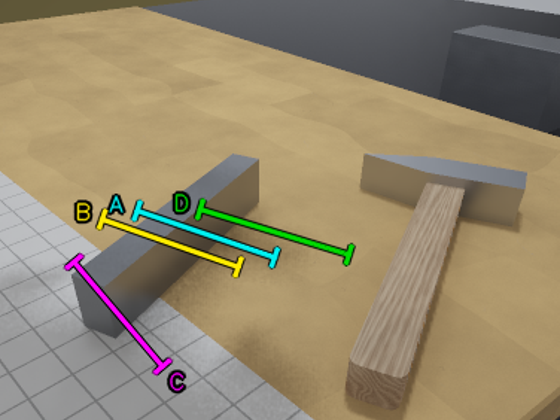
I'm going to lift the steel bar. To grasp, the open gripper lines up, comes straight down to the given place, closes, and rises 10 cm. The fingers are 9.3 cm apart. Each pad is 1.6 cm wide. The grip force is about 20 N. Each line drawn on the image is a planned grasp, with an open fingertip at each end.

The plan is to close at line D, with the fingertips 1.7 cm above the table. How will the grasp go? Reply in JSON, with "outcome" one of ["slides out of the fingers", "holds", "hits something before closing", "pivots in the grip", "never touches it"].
{"outcome": "hits something before closing"}
